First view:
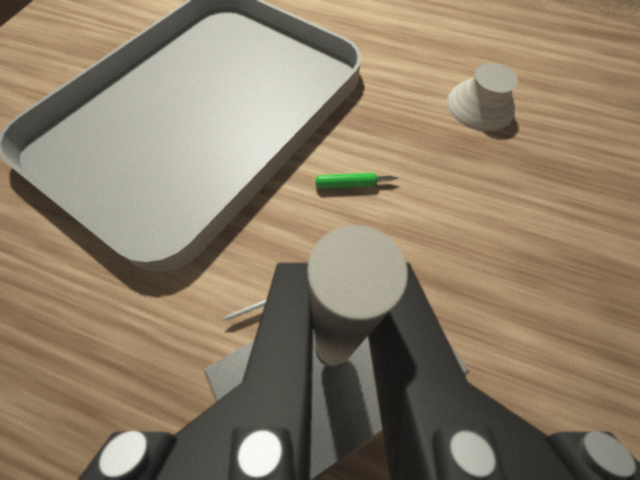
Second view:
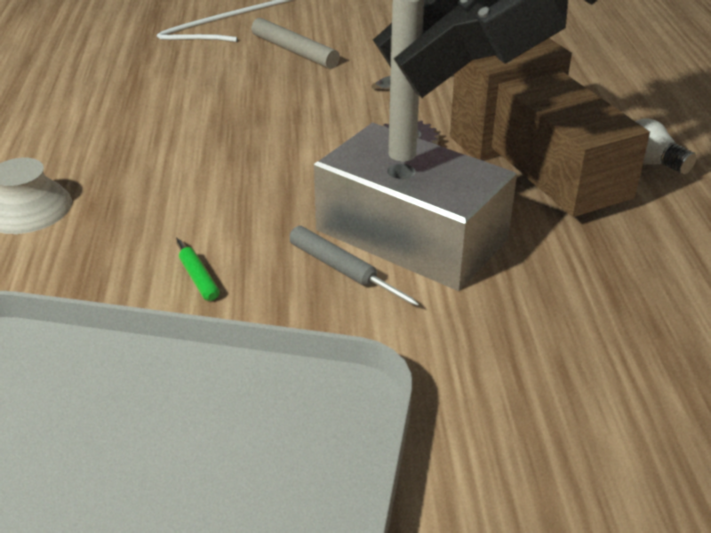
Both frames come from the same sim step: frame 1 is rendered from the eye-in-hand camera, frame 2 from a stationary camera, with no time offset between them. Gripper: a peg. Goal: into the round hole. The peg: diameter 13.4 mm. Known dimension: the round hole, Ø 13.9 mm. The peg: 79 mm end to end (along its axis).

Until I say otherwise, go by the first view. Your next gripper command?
It's lined up and straight, so slide it straight in.
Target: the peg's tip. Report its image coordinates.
x=334, y=345
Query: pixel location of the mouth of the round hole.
x=333, y=347
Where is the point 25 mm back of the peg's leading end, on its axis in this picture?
x=337, y=333
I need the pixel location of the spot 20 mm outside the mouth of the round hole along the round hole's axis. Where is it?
x=335, y=340
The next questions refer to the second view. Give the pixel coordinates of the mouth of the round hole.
x=401, y=171
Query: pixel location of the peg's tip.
x=402, y=153
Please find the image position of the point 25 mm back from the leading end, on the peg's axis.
x=404, y=107
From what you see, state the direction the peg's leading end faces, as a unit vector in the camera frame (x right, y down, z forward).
[0.00, 0.78, 0.63]
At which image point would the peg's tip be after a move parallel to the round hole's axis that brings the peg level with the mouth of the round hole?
x=401, y=171
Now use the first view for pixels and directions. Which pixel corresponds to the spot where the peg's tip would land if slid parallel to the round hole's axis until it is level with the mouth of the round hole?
x=333, y=348
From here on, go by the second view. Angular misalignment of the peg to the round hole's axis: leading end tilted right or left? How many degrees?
0°
